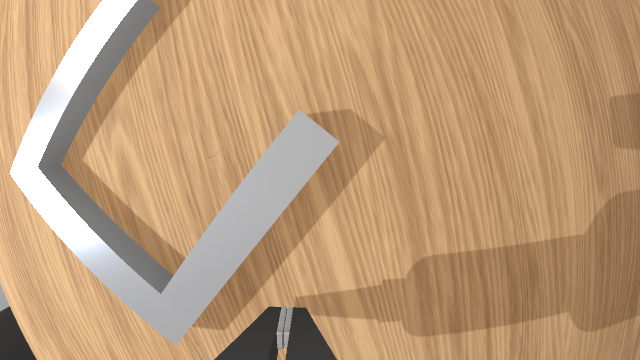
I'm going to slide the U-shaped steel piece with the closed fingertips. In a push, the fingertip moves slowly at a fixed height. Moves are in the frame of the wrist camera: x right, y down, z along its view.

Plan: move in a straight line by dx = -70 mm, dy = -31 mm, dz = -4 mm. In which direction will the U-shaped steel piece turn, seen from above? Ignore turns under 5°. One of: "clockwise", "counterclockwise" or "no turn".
clockwise
